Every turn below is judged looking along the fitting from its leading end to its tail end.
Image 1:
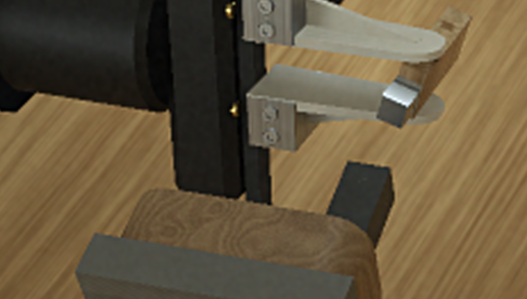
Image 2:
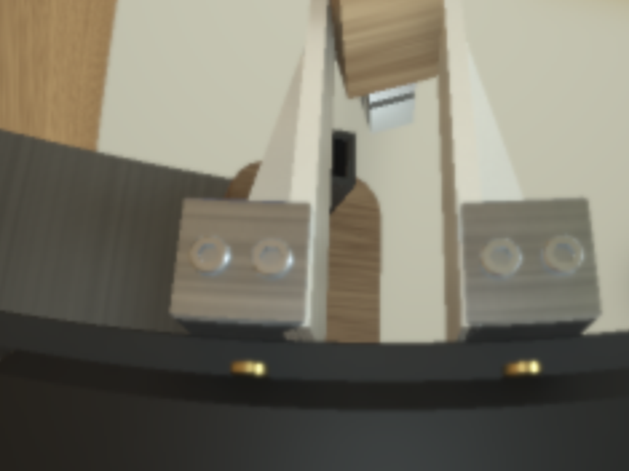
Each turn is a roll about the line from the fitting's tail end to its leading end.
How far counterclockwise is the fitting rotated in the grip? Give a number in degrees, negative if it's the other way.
-16.2
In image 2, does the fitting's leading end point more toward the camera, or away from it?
Away
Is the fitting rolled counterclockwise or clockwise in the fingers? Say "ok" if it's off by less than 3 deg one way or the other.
Clockwise
